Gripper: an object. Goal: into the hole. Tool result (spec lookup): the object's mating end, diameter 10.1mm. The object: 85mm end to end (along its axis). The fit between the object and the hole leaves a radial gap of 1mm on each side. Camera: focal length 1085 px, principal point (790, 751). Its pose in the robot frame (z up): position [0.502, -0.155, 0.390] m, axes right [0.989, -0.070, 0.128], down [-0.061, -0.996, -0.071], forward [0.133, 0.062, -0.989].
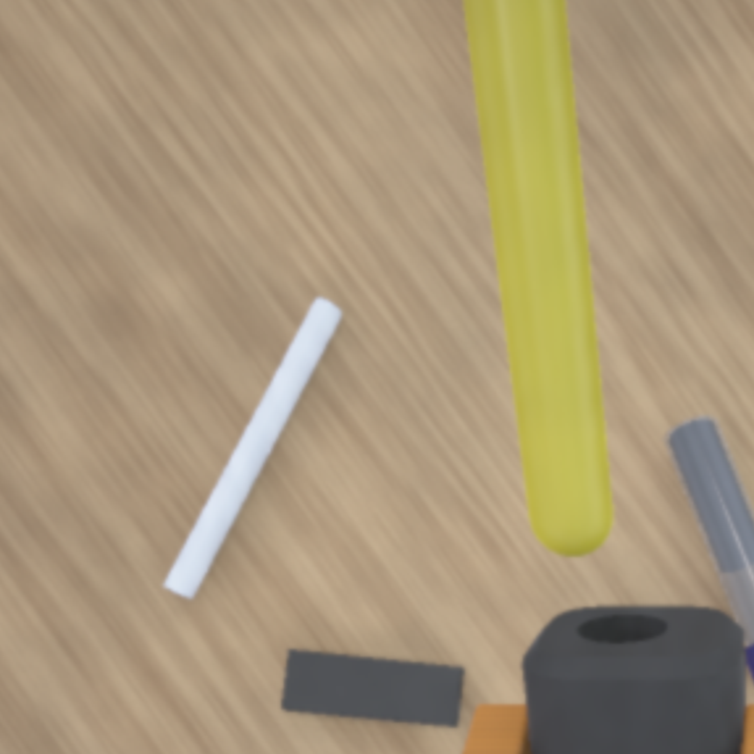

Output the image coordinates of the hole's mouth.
(622, 628)

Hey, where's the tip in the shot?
(575, 555)

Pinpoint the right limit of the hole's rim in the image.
(668, 625)

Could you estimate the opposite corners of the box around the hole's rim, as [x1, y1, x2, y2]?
[576, 614, 668, 643]

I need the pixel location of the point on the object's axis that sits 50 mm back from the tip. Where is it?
(523, 79)

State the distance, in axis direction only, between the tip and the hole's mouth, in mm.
11.3 mm

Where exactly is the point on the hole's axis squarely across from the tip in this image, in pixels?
(617, 543)

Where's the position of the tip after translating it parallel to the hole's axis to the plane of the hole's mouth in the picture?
(583, 642)

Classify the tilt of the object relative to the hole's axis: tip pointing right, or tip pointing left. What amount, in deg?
right, 1 deg

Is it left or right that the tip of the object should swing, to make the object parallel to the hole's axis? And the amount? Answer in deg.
left, 1 deg

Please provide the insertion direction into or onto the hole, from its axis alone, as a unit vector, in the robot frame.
[0.00, -0.88, -0.48]

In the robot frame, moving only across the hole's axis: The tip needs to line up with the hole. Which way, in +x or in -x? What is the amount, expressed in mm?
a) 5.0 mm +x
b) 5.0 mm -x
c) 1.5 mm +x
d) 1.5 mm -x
a

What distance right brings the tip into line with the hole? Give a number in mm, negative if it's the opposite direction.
+5.2

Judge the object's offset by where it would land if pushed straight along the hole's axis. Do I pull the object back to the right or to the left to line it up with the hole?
right

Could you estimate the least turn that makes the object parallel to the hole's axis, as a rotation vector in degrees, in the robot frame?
[0, 1, -1]

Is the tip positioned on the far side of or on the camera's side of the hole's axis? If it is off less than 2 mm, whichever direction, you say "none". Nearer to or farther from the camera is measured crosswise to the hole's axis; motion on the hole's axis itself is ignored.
camera's side
